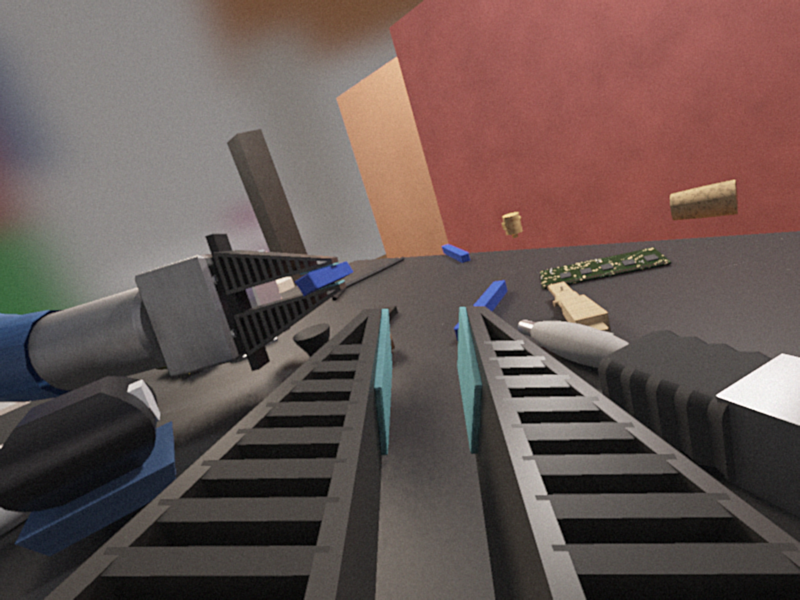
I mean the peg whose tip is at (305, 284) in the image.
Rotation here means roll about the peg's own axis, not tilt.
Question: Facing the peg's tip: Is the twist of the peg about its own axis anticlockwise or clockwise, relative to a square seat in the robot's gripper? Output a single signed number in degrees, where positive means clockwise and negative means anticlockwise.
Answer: -15
